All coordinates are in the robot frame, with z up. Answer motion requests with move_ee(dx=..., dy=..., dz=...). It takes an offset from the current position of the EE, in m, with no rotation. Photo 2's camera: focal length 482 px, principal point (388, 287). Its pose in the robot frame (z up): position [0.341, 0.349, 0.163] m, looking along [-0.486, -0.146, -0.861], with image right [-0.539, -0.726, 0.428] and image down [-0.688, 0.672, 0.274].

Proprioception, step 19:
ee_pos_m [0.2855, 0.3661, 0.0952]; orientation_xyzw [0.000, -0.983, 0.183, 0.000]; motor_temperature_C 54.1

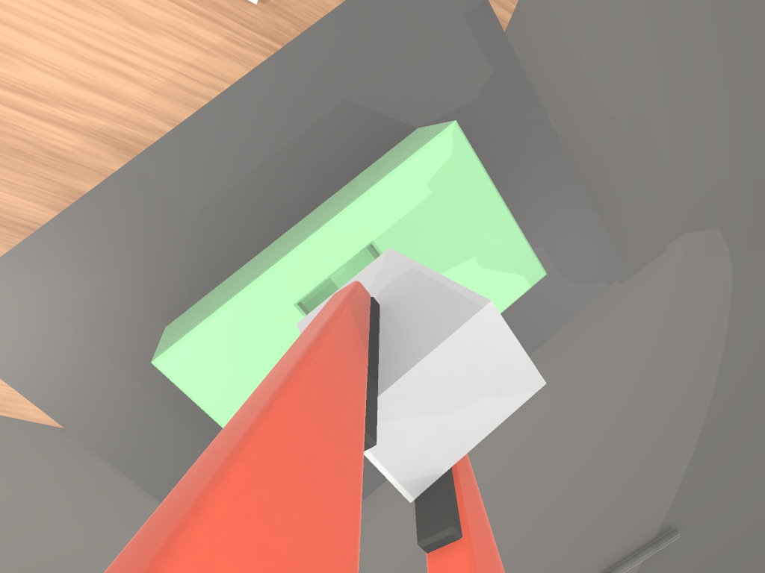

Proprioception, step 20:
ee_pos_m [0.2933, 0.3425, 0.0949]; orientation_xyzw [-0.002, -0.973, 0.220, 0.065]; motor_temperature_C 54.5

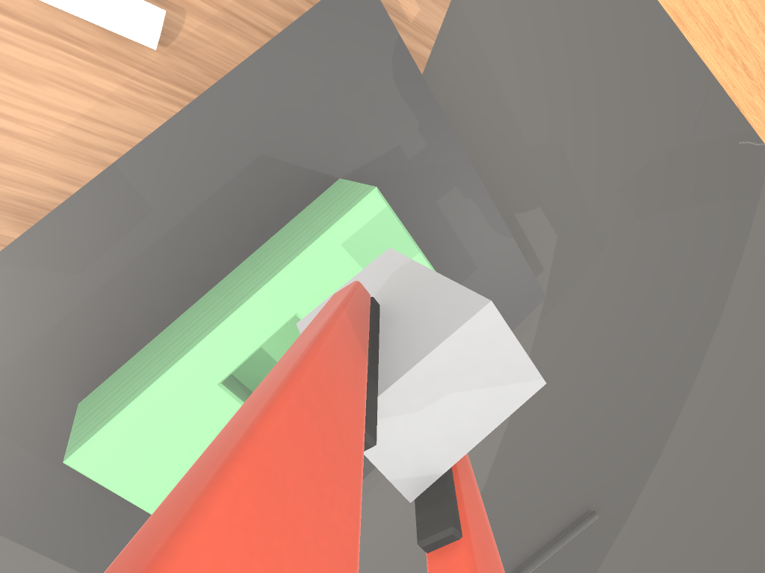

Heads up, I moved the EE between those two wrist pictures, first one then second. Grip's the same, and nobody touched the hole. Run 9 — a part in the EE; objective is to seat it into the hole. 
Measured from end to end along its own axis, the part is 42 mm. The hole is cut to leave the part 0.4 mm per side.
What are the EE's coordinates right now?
[0.2933, 0.3425, 0.0949]
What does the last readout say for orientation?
[-0.002, -0.973, 0.220, 0.065]
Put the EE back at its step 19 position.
move_ee(dx=-0.0078, dy=0.0236, dz=0.0003)
